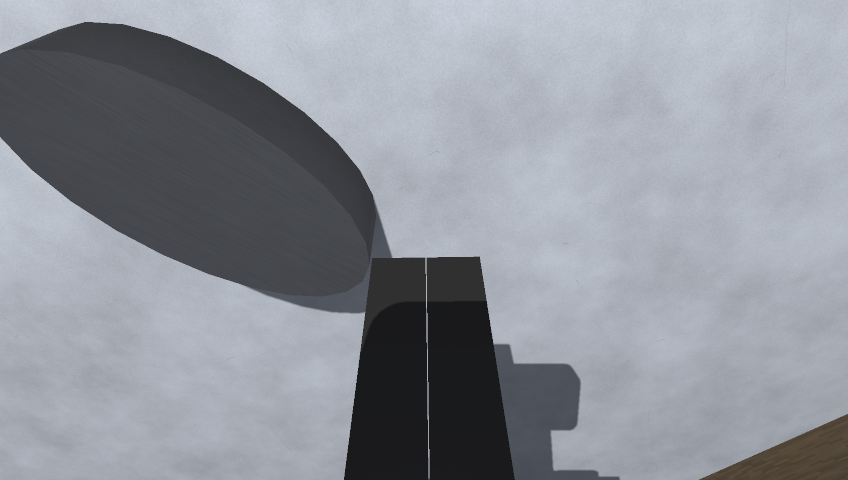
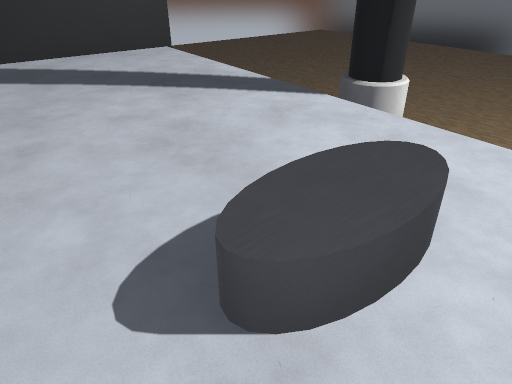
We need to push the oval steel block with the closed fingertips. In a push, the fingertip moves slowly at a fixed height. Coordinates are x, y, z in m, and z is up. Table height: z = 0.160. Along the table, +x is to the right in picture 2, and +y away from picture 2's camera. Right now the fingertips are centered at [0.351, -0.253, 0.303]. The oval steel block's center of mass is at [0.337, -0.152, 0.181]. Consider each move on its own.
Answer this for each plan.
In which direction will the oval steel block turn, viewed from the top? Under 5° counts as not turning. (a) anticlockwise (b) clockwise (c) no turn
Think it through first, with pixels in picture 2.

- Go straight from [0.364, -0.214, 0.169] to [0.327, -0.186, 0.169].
Center of mass: [342, 217]
Path: [430, 317] to [332, 273]
Looking along the push, its line passes 0.033 m left of the center of mass.
Pushing on the left turns it clockwise.
Answer: b

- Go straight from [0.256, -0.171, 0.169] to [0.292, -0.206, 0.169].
Center of mass: [342, 217]
Path: [195, 255] to [263, 305]
Looking along the push, its line passes 0.070 m right of the center of mass.
Pushing on the right turns it counterclockwise.
Answer: a

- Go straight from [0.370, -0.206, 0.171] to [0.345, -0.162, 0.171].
Center of mass: [342, 217]
Path: [437, 300] to [357, 241]
Looking along the push, its line passes 0.002 m right of the center of mass.
That leaves almost no lever to turn it.
Answer: c
